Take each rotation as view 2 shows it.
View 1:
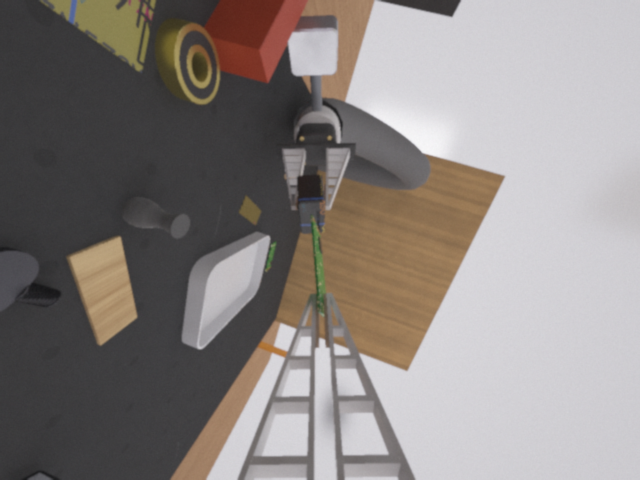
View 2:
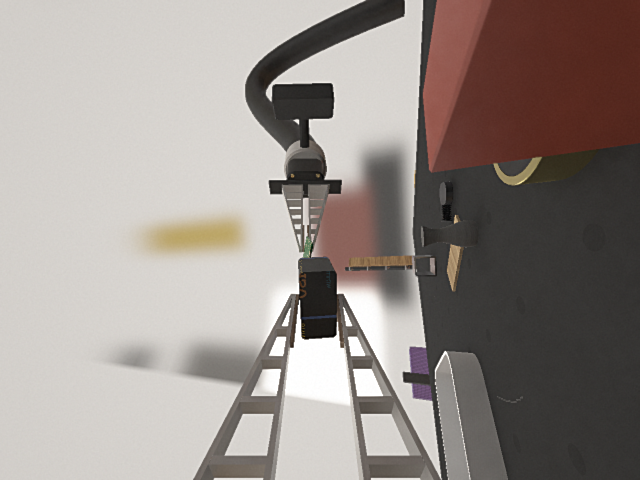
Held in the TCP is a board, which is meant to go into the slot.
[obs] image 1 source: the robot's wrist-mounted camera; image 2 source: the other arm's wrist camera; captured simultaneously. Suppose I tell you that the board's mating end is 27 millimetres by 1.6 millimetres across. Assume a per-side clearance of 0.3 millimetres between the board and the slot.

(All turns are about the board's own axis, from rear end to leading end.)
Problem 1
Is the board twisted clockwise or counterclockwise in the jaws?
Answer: Clockwise

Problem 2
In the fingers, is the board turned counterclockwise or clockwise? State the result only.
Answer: Clockwise
